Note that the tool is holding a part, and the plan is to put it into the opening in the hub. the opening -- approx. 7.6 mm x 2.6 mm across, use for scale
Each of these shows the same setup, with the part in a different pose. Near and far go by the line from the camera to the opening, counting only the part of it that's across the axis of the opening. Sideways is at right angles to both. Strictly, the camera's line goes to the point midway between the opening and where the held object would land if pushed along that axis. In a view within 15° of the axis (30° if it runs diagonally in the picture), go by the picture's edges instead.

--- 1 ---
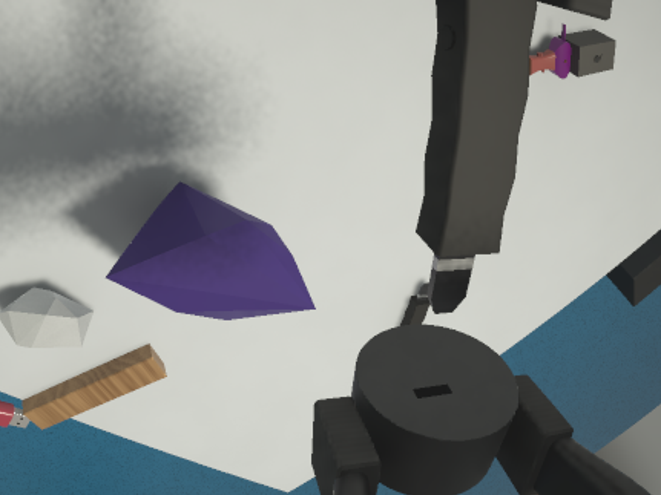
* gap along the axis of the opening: 18.0 mm

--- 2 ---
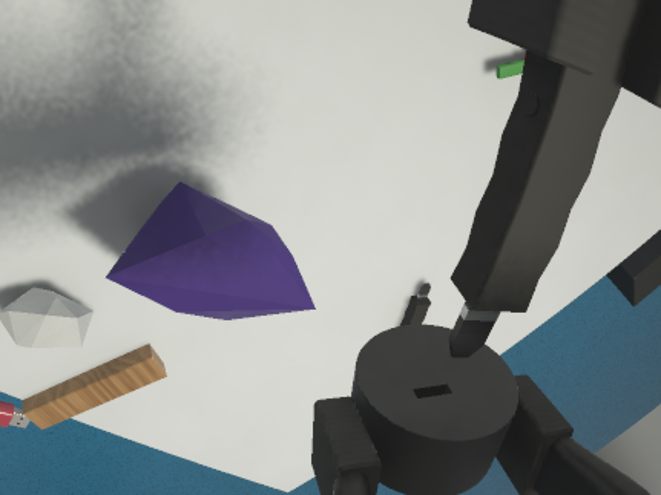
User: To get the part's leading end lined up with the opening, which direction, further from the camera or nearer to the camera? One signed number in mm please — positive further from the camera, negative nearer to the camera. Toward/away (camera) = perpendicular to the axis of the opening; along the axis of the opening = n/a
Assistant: +2.0
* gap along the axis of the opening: 11.1 mm

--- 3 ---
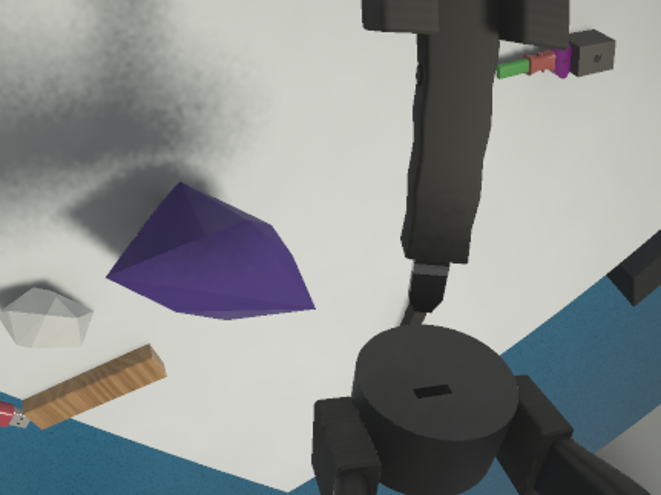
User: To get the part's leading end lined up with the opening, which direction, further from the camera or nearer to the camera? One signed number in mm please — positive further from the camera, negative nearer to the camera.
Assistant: -9.2
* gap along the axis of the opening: 10.7 mm

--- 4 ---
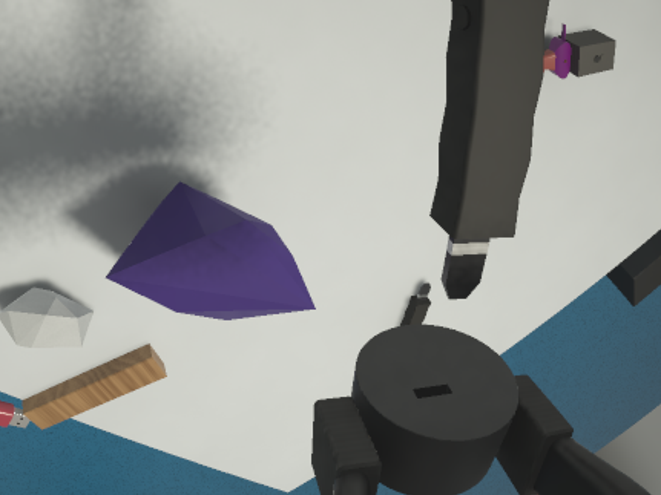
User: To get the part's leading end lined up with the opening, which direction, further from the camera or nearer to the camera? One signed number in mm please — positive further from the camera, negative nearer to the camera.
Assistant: 0.0
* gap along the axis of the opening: 21.0 mm

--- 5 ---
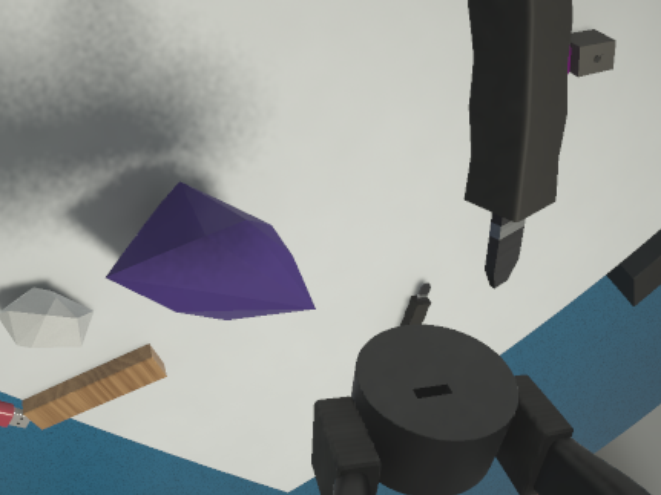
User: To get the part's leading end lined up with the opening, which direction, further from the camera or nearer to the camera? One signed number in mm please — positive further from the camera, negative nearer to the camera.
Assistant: +7.1
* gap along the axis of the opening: 29.5 mm

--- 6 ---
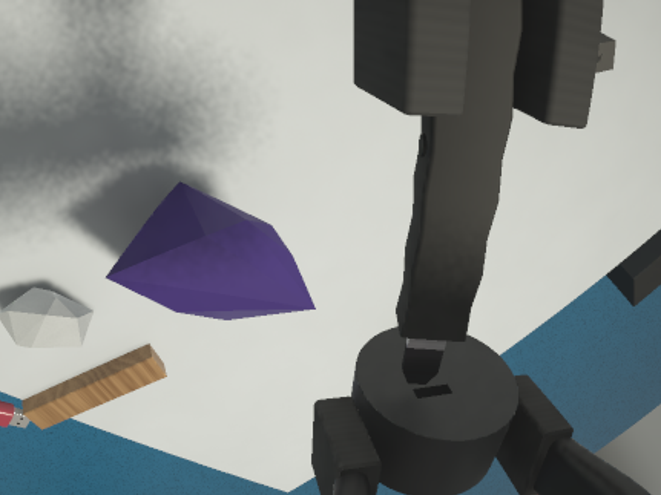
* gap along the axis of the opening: 2.5 mm
